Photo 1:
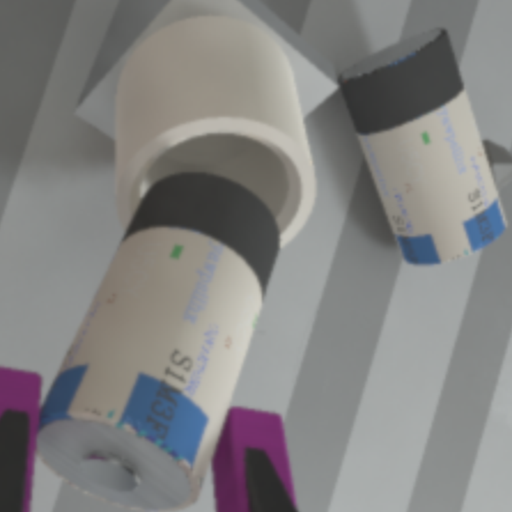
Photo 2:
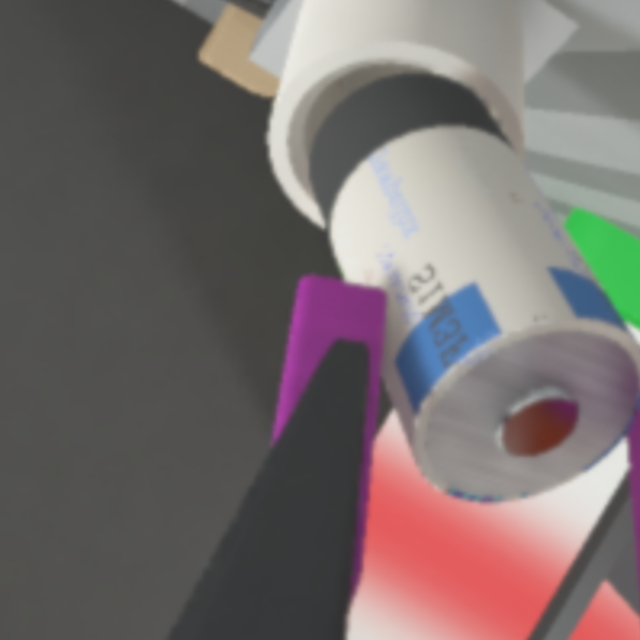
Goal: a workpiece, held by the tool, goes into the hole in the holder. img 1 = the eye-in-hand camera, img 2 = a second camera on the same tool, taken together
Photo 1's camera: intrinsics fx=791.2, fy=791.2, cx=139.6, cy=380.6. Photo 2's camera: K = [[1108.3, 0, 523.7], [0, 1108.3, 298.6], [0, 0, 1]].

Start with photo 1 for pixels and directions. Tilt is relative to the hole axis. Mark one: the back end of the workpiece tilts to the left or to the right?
left
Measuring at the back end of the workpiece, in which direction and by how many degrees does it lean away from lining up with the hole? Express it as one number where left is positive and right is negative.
+20°
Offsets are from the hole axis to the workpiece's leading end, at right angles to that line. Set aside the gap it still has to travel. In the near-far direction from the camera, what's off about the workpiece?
It's too far from the camera.
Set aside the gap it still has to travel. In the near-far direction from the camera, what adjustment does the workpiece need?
Move it nearer the camera.
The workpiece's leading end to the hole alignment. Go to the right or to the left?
right
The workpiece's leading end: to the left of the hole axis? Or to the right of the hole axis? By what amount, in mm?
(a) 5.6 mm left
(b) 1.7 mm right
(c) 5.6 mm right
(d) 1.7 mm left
d
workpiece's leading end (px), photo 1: (208, 229)
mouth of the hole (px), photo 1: (215, 202)
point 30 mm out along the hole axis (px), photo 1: (229, 333)
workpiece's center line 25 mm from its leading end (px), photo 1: (165, 336)
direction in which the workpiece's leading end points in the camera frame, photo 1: [0.32, -0.79, 0.53]
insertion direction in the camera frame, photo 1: [-0.02, -0.81, 0.58]
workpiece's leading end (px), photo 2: (404, 157)
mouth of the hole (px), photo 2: (398, 154)
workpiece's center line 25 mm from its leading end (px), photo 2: (461, 270)
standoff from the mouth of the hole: 4.3 mm
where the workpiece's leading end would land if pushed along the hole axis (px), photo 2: (406, 139)
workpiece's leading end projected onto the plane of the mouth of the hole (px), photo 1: (206, 212)
